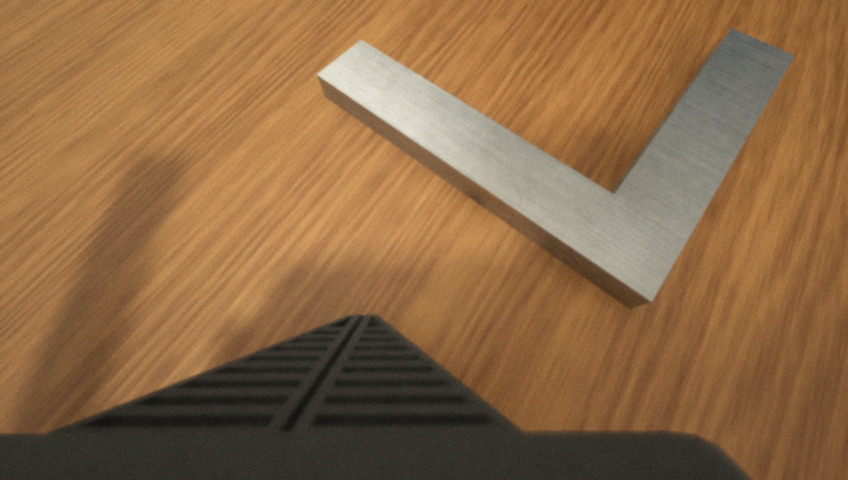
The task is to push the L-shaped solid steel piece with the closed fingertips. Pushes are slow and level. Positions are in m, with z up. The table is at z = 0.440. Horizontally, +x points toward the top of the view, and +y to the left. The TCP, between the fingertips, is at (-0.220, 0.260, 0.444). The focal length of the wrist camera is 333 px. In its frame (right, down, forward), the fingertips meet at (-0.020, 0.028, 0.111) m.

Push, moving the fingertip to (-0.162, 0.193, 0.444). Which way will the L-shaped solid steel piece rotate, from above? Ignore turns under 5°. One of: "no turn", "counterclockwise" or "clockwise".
no turn
